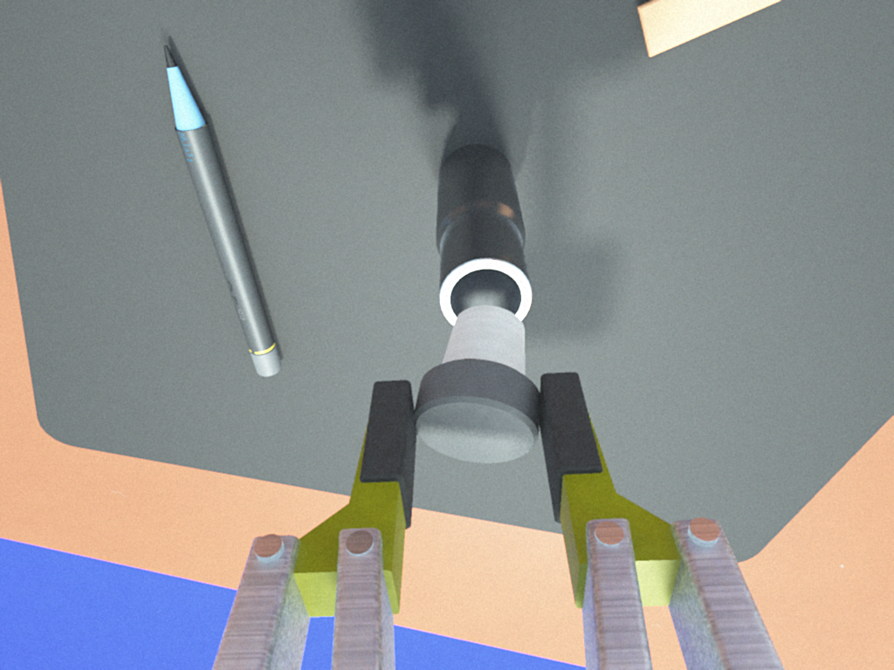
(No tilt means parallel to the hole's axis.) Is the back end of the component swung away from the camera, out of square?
Yes

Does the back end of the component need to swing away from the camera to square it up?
No

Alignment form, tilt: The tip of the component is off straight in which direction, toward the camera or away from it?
The tip is off straight by 14.4° toward the camera.

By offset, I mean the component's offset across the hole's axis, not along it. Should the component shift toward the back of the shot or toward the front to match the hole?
Toward the back

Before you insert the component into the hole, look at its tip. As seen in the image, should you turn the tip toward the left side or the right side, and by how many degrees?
The left side, 10.1 degrees

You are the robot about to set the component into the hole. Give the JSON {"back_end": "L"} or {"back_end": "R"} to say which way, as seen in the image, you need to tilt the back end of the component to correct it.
{"back_end": "R"}

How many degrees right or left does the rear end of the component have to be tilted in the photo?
10.1° right.
